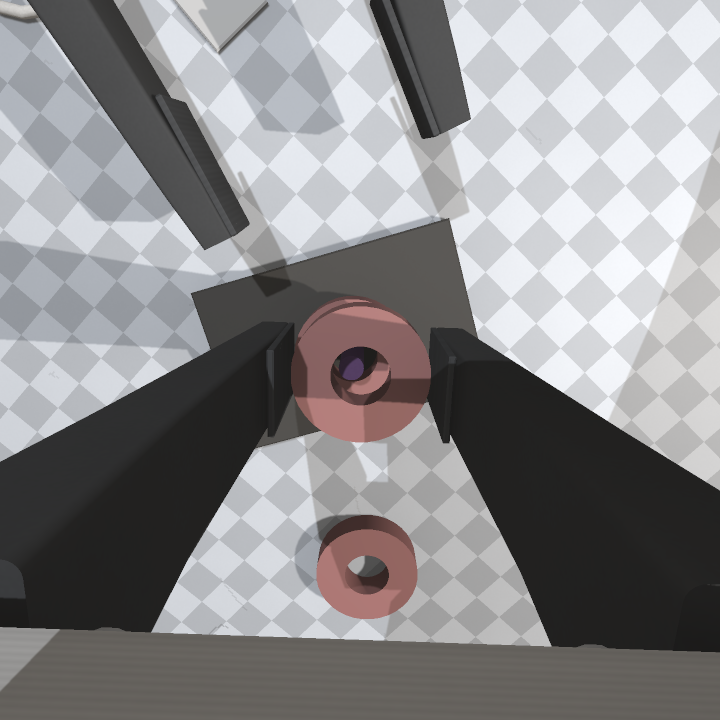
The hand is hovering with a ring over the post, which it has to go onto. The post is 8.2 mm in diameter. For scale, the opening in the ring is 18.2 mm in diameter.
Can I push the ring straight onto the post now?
Yes. It's lined up and straight, so slide it straight on.

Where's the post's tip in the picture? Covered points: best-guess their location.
[351, 368]

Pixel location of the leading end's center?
[361, 367]

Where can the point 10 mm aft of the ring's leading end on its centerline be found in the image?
[360, 374]

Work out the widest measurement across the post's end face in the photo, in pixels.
25 px

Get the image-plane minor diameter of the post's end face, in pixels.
24 px

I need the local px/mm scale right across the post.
3.0

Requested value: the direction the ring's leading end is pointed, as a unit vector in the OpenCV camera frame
[0.01, -0.22, 0.98]

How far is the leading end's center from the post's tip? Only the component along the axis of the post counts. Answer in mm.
Unclear when looking along the axis: roughly 2 to 21 mm. A look from the side would settle it.

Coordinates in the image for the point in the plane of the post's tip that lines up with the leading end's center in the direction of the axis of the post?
[361, 363]

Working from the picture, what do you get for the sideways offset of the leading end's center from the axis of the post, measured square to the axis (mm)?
4 mm
